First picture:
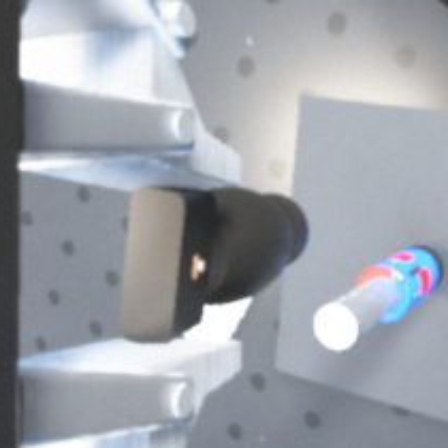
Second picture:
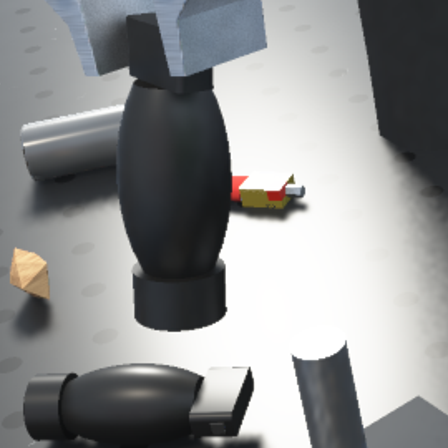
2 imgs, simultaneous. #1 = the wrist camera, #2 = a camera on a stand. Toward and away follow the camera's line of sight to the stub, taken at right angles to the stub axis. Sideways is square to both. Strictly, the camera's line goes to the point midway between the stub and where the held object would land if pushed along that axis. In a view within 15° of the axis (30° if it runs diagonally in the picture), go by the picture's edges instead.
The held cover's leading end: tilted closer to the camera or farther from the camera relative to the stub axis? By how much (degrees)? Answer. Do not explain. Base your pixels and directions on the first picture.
farther, 14 deg
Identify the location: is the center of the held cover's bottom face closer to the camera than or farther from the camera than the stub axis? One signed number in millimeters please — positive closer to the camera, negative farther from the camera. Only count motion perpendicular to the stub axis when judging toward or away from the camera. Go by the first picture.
-2.2
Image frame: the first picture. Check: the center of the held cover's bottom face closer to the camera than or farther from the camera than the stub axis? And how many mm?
farther, 2.2 mm
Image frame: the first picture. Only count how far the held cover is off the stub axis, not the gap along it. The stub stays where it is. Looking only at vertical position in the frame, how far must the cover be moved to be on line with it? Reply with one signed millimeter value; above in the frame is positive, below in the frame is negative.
-33.3 mm
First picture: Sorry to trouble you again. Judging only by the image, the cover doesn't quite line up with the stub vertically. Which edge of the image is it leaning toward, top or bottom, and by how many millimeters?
Top, 33.3 mm
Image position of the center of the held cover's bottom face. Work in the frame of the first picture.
(272, 230)
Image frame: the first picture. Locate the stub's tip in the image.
(335, 327)
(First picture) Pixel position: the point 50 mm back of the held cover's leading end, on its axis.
(201, 253)
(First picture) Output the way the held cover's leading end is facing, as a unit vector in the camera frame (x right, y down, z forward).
[0.13, -0.13, 0.98]
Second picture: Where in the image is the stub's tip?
(317, 342)
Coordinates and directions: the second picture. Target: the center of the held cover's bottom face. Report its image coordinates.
(181, 314)
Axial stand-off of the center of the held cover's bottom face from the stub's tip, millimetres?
6.6 mm
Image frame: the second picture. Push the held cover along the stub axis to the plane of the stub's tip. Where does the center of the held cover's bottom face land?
(187, 337)
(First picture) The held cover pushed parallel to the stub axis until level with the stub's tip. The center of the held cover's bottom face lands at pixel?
(283, 227)
